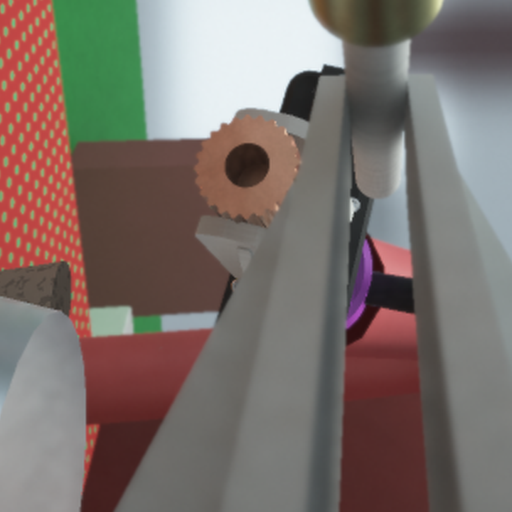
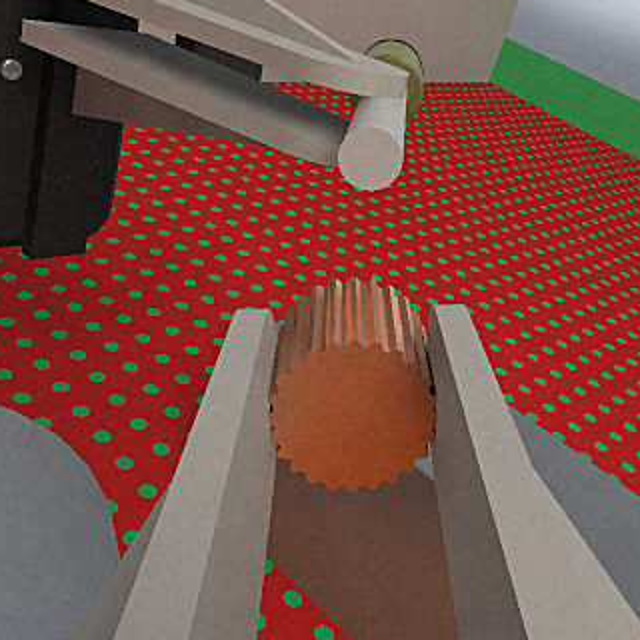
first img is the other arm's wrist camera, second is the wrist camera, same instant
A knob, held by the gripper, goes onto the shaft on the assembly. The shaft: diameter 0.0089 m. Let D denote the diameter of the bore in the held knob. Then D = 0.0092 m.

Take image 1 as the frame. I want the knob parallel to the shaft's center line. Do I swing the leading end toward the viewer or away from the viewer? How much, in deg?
5 deg away
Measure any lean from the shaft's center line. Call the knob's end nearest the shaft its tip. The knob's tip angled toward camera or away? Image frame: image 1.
toward
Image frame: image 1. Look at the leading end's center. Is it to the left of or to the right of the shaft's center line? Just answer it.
left
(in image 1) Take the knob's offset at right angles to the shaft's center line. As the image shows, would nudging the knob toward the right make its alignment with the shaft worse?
No
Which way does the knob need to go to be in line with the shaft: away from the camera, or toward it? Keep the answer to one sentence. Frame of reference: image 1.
It needs to go toward the camera.
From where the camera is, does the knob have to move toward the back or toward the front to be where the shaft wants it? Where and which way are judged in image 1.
front
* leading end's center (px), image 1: x=247, y=165
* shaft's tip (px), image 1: x=378, y=176
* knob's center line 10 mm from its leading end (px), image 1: x=253, y=176
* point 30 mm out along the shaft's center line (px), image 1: x=378, y=218
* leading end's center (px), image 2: x=352, y=345
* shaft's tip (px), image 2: x=370, y=159
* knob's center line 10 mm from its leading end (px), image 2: x=352, y=380
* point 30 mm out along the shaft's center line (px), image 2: x=355, y=220
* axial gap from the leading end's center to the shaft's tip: 2.6 mm
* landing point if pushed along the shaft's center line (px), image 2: x=353, y=337
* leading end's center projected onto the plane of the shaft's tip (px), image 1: x=244, y=160
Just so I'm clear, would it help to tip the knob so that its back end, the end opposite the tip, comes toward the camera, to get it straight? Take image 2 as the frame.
Yes
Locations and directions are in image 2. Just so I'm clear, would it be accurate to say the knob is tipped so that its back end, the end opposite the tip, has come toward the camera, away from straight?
No
